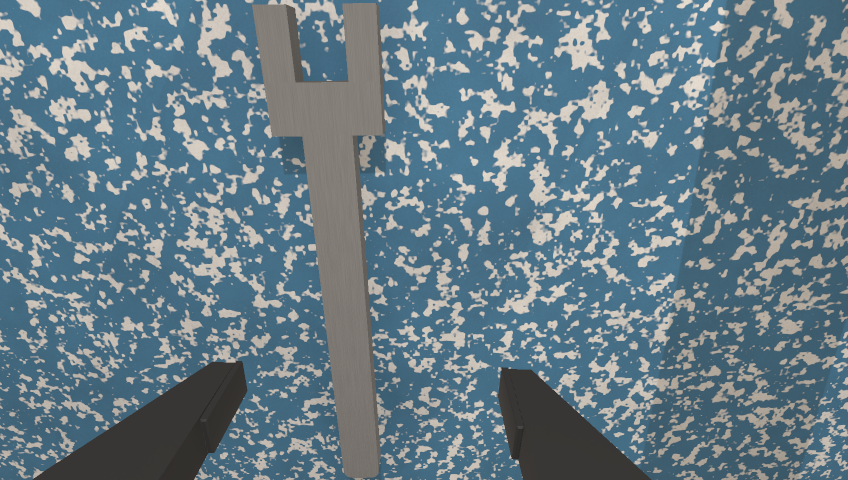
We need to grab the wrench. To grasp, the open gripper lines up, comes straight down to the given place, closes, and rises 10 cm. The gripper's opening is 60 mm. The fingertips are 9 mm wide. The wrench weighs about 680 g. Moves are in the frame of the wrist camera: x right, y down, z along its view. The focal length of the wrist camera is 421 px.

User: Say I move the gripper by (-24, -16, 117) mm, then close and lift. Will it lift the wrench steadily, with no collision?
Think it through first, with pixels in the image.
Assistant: Open fingertips: (296, 270) and (413, 273)
Their height above the table: 7 mm
Way in: clear.
The fingers overlap it by 6 mm from their tips.
Width at the pads: 21 mm
Once gripped, the pads press on it head-on.
Weight: about 680 g
Center of mass: (343, 270), 1 mm horizontally from the middle of where it's gripped
The pads can hold that.
Answer: Yes

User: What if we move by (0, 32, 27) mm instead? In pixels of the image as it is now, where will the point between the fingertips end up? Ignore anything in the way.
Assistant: (383, 454)

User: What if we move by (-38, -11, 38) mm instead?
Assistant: (271, 305)

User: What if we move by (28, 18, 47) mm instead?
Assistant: (468, 385)

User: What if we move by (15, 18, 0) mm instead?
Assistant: (436, 455)
